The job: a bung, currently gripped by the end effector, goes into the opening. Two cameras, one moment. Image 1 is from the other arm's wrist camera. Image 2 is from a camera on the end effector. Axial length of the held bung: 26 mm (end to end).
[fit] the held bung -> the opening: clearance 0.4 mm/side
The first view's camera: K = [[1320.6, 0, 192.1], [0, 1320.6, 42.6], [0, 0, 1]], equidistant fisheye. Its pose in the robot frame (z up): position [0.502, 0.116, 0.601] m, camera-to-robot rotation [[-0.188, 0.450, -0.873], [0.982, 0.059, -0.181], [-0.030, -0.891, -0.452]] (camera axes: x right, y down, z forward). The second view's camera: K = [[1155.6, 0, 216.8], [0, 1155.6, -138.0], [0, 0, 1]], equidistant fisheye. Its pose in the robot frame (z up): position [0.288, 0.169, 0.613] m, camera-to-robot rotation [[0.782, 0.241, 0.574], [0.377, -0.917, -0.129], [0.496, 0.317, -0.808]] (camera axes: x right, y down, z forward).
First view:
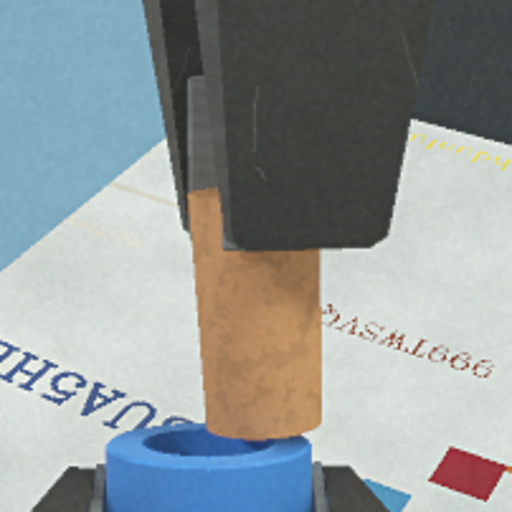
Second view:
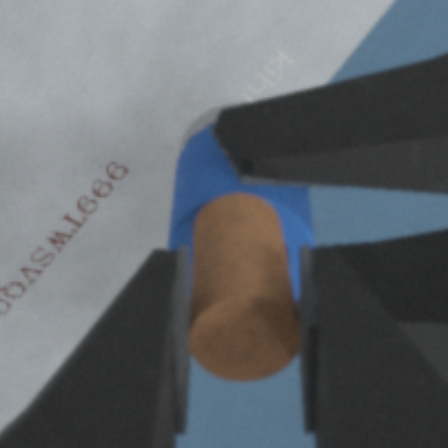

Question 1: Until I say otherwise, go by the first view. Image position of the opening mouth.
(208, 442)
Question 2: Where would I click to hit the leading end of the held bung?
(263, 424)
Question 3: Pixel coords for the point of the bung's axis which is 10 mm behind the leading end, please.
(260, 335)
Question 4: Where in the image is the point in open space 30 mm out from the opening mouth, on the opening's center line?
(206, 167)
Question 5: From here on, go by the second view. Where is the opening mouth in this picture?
(241, 260)
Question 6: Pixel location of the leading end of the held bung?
(237, 229)
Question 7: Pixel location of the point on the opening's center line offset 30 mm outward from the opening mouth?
(241, 383)
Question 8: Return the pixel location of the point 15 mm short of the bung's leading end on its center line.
(241, 290)
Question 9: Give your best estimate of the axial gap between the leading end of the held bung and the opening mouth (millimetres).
2
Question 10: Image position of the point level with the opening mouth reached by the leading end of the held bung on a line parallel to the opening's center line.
(237, 224)
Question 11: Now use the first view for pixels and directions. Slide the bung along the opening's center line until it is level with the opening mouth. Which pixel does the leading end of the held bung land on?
(264, 437)
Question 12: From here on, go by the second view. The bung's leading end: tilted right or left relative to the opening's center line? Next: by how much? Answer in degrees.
2° left
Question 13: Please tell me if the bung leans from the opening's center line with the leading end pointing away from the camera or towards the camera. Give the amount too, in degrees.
3° towards
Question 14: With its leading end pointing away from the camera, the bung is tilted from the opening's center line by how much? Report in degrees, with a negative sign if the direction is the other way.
-3
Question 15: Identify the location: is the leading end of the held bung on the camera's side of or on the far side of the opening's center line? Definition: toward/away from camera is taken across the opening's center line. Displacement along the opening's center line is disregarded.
camera's side
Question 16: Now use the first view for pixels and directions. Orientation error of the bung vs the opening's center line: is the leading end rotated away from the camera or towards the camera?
away
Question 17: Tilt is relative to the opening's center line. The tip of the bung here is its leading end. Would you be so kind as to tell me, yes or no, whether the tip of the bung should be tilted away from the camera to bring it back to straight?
No
